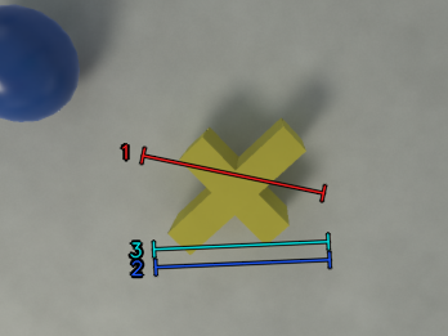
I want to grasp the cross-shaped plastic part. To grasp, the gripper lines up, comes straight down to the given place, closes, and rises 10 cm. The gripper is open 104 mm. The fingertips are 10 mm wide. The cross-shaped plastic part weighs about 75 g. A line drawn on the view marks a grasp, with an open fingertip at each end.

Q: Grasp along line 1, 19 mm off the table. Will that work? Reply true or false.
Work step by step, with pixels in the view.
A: Open fingertips: (143, 155) and (323, 193)
Way in: clear.
The fingers overlap it by 15 mm from their tips.
Width at the pads: 52 mm
Once gripped, the pads press on it about 20° from head-on.
Weight: about 75 g
Center of mass: (236, 184), 8 mm horizontally from the middle of where it's gripped
The pads can hold that.
Answer: true
